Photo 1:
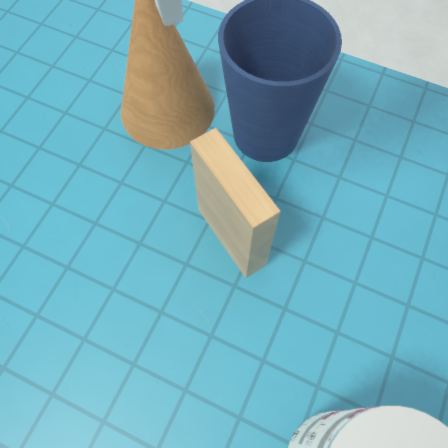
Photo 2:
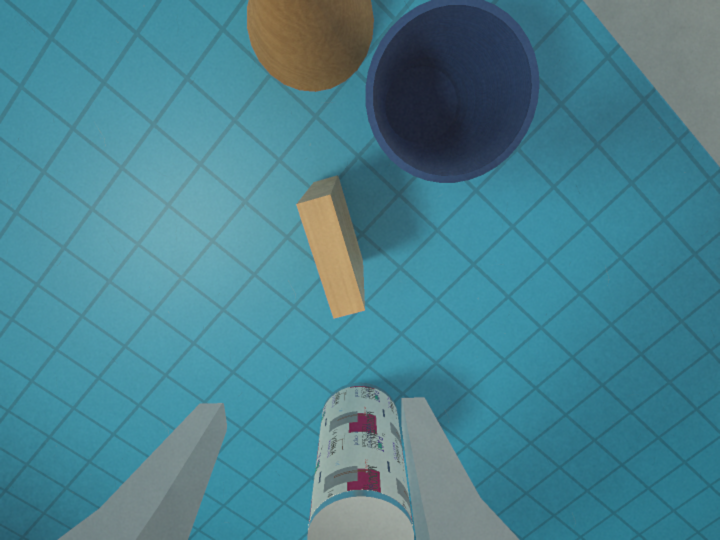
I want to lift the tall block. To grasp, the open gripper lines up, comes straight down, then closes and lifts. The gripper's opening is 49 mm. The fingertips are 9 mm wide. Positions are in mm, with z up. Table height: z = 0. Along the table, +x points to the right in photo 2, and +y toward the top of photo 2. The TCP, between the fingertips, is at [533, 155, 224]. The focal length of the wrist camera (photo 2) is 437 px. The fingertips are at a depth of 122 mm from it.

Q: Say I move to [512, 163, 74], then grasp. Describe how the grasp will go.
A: A finger hits the tall block on the way in.
